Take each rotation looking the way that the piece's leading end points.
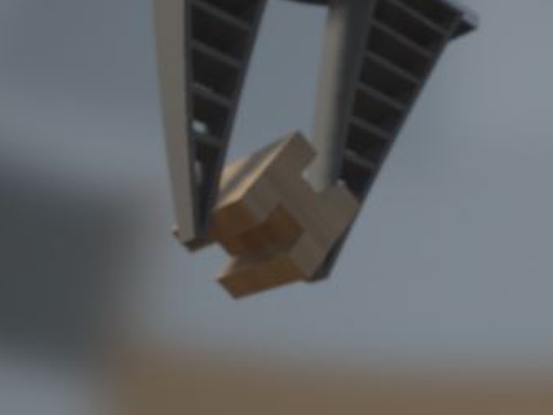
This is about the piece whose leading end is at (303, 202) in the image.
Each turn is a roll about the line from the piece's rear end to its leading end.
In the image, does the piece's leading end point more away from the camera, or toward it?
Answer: toward
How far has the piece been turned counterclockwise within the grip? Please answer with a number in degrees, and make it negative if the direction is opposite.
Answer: 30.1
